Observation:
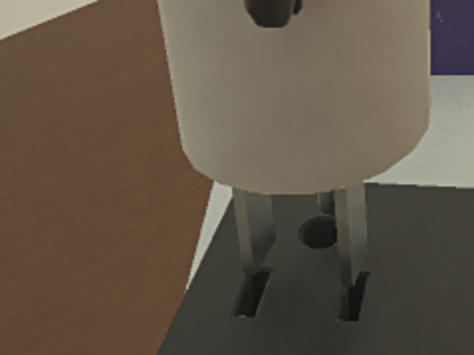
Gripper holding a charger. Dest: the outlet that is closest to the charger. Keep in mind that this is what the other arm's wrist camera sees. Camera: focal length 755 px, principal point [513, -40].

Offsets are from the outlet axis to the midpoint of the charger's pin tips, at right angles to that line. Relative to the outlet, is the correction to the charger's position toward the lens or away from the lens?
Toward the lens

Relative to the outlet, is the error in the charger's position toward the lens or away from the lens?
Away from the lens

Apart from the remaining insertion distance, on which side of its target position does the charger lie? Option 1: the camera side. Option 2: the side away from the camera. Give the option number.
2

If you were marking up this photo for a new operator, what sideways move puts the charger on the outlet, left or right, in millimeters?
Left, 1.3 mm

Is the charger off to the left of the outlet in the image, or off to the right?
It's off to the right.

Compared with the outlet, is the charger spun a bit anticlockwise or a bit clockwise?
clockwise

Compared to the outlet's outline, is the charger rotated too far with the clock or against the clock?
with

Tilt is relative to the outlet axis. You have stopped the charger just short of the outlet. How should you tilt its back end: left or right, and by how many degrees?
Right, 3.0°
